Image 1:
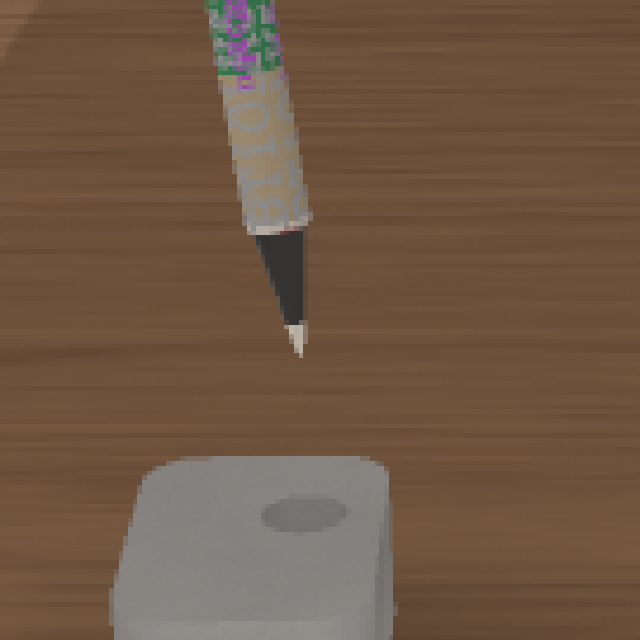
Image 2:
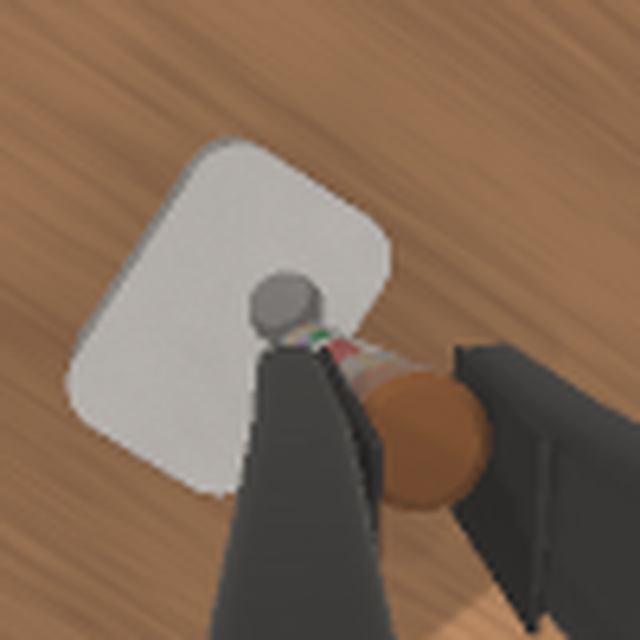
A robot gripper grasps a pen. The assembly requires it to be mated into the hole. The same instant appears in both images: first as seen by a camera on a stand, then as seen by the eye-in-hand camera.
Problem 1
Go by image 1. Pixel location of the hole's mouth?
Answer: [304, 514]
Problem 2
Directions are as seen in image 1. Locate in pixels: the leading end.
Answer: [301, 353]
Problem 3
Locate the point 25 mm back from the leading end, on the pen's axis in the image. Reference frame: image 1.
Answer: [274, 201]
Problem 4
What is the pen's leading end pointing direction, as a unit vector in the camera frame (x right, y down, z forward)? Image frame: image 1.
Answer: [0.14, 0.96, 0.25]
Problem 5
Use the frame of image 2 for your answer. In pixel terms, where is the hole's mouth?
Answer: [286, 309]
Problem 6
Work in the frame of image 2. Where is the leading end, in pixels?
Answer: [304, 351]
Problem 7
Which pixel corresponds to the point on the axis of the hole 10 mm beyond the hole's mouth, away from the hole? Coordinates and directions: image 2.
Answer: [292, 319]
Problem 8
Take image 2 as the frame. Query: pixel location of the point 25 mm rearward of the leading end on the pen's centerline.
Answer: [315, 359]
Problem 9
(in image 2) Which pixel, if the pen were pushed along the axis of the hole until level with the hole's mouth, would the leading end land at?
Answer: [286, 320]
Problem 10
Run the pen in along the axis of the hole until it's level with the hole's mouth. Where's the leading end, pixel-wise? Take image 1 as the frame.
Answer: [309, 518]
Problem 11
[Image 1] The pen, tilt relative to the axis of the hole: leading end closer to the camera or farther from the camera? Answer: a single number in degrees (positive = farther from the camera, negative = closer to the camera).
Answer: -6
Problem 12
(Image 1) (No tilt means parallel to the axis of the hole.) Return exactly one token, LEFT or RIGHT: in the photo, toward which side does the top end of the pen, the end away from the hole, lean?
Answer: LEFT
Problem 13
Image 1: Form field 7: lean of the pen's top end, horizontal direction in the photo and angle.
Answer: Left, 6°
